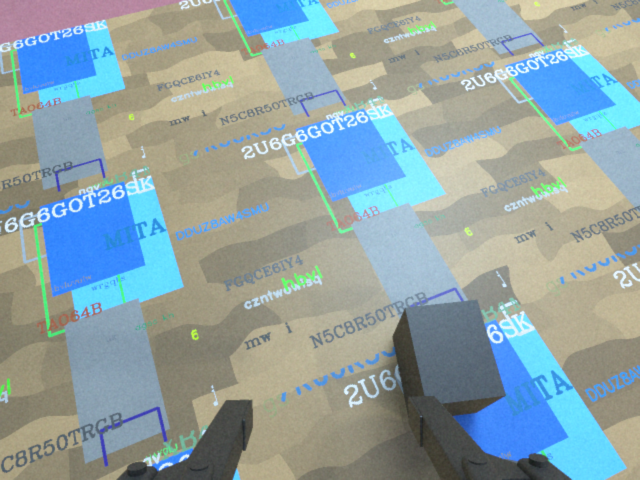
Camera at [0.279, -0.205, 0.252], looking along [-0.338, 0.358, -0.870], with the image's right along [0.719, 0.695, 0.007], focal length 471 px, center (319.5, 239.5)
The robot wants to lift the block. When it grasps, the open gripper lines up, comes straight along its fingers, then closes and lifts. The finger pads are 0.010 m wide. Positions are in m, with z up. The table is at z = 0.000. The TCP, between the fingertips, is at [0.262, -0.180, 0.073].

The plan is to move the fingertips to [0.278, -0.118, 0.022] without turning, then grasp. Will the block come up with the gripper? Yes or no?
Yes

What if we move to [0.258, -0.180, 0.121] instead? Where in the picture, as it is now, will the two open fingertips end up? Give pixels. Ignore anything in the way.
[223, 373] and [426, 369]

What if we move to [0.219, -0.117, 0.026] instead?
[299, 278] and [405, 276]
